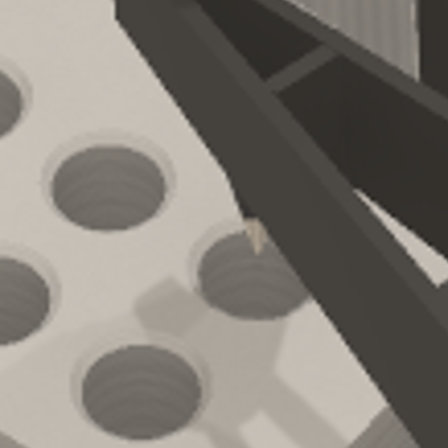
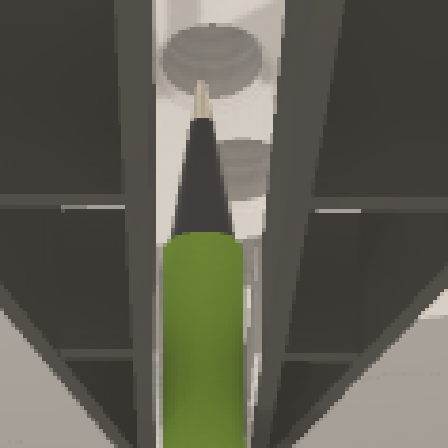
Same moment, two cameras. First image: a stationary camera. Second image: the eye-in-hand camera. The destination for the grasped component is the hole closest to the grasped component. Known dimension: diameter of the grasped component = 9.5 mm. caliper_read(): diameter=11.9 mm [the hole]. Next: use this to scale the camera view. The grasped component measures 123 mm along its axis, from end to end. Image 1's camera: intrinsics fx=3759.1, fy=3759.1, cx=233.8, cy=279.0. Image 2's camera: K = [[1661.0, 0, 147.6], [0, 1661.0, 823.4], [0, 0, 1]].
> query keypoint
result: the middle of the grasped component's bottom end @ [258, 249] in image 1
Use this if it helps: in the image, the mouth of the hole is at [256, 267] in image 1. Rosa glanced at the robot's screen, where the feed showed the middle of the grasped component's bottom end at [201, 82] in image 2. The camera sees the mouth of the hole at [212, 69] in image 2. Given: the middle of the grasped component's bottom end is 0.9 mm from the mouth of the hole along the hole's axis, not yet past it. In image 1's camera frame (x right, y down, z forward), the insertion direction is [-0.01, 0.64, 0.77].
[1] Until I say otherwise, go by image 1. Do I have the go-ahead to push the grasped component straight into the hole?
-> Not yet. Tilt the grasped component's tail end 6.3 degrees to the right and 6.0 degrees nearer to the camera, pivoting on its leading end. Shift the grasped component 1.6 mm nearer to the camera. Then guide it straight in.
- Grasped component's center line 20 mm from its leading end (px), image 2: [202, 239]
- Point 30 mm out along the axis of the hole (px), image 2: [212, 285]
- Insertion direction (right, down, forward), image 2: [0.01, -0.95, 0.31]
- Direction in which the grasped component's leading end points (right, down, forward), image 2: [0.00, -0.99, 0.16]
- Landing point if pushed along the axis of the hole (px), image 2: [201, 76]
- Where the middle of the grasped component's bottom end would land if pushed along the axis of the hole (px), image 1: [258, 254]
